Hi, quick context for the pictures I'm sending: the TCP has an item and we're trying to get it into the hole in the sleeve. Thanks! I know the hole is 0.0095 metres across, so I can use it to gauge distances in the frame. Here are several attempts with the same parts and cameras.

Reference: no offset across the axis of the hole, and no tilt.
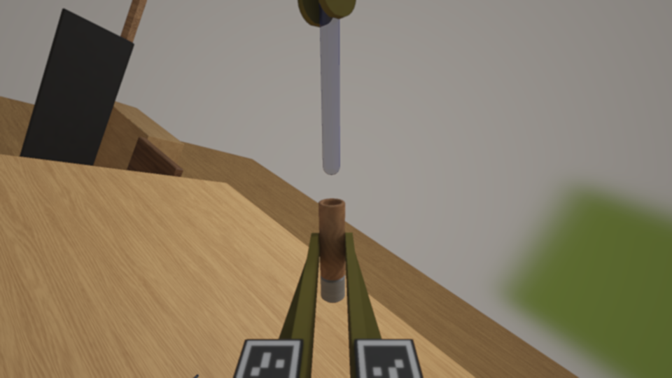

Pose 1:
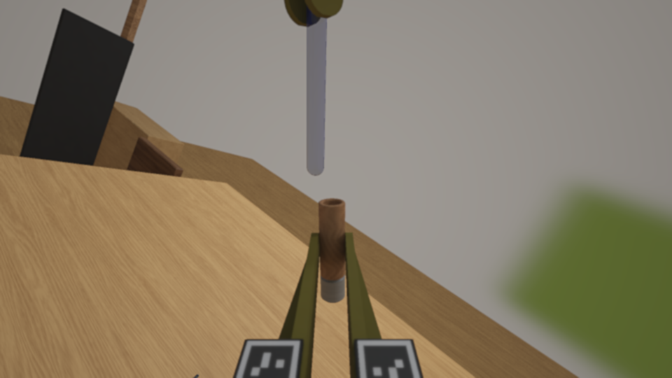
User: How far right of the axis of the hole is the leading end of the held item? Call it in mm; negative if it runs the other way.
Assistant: -8
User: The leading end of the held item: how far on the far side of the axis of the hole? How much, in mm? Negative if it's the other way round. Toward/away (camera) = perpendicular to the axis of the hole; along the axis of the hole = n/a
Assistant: 1
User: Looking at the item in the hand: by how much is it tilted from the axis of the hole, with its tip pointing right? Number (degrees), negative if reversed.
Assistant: -2
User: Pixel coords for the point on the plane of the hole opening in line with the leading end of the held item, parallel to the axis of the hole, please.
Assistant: x=316, y=201
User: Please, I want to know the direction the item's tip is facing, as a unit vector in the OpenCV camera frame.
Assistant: [-0.03, 0.95, 0.30]

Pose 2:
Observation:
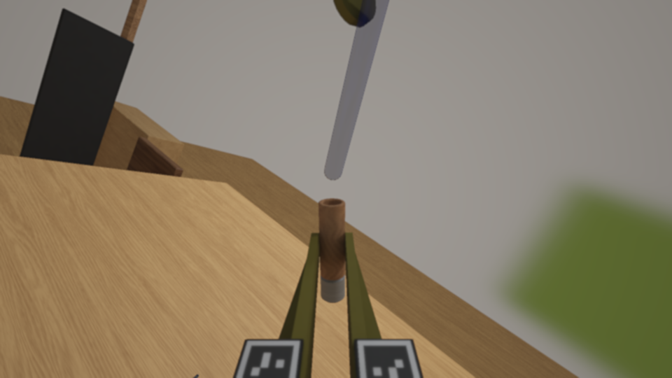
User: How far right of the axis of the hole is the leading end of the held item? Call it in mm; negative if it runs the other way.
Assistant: 0
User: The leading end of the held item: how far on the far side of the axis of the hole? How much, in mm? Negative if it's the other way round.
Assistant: -5
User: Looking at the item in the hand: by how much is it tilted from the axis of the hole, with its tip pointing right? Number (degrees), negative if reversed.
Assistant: -13
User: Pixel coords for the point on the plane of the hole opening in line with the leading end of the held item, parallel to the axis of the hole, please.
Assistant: x=331, y=205
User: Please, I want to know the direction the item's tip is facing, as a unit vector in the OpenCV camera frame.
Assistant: [-0.21, 0.80, 0.57]

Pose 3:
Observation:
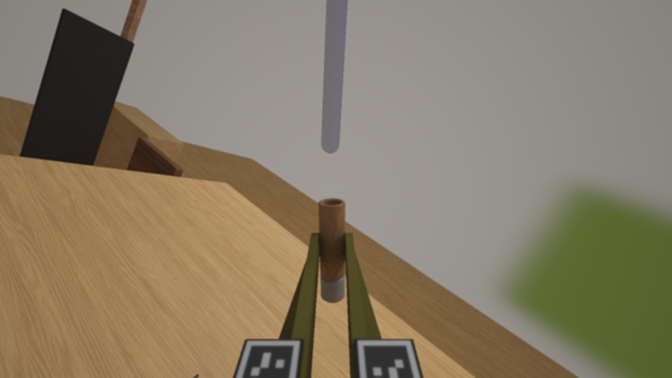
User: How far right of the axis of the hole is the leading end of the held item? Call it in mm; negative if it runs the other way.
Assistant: -1
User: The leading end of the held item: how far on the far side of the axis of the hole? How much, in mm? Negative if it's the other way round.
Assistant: -1
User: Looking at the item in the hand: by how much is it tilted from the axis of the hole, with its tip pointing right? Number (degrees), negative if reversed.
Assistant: -3
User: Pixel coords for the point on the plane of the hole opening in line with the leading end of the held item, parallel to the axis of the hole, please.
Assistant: x=330, y=202
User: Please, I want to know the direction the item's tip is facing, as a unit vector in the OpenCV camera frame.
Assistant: [-0.05, 0.95, 0.31]

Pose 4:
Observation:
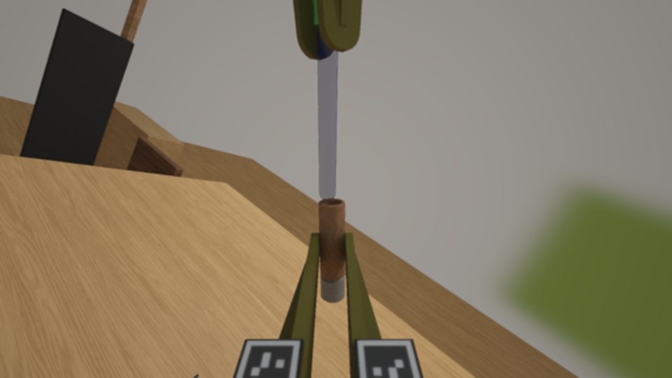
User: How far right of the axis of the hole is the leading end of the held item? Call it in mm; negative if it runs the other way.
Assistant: -2
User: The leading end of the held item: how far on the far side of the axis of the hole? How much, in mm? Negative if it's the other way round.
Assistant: 3
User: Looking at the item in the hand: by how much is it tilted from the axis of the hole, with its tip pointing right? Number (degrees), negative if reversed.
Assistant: -1
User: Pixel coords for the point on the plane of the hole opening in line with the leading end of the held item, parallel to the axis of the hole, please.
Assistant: x=327, y=200
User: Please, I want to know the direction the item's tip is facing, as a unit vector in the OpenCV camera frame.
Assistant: [-0.01, 0.91, 0.41]

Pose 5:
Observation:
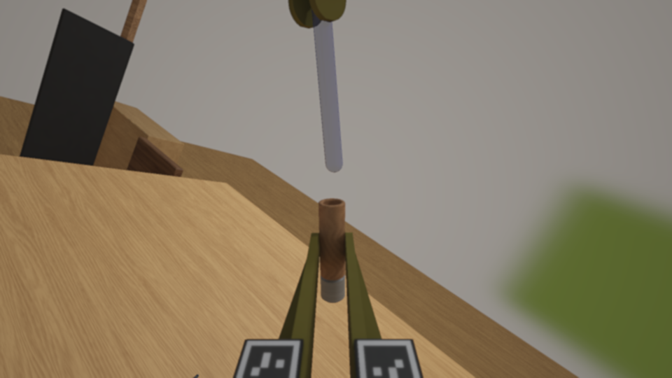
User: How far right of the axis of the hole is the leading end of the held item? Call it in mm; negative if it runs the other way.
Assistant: 2
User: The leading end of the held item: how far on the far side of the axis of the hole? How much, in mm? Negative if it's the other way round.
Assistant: 0
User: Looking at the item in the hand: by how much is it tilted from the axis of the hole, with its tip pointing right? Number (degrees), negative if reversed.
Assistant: 4
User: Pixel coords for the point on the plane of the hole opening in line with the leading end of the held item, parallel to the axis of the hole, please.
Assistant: x=335, y=202
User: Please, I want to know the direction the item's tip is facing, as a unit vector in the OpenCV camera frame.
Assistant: [0.08, 0.98, 0.20]

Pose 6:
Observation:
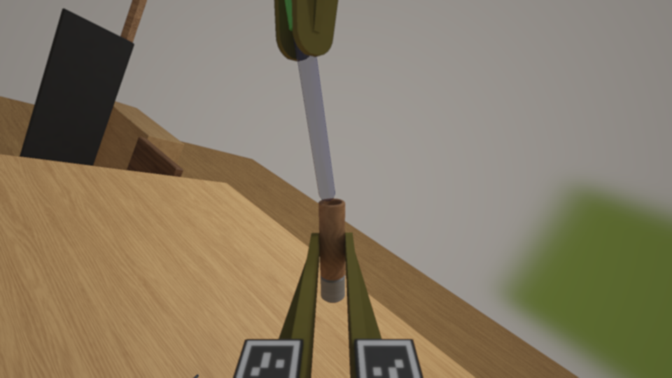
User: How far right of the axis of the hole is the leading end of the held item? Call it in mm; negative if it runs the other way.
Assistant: -2
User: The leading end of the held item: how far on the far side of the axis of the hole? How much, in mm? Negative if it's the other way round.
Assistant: 1
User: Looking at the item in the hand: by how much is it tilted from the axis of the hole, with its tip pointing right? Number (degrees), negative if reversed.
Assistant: 7
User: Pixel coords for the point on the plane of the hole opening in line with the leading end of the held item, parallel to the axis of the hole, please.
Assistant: x=328, y=201
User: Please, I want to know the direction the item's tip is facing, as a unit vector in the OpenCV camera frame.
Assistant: [0.13, 0.93, 0.35]

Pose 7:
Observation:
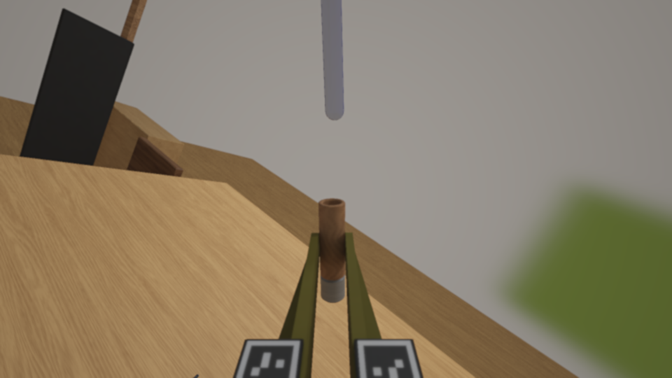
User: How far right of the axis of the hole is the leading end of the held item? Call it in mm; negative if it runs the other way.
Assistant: 2
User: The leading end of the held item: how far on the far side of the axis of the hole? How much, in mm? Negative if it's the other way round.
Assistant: -3
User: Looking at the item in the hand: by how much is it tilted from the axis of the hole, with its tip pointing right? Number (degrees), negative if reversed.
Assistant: 1
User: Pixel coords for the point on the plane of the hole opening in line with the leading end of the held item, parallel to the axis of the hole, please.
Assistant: x=335, y=203
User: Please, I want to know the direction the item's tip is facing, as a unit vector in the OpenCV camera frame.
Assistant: [0.03, 0.97, 0.25]
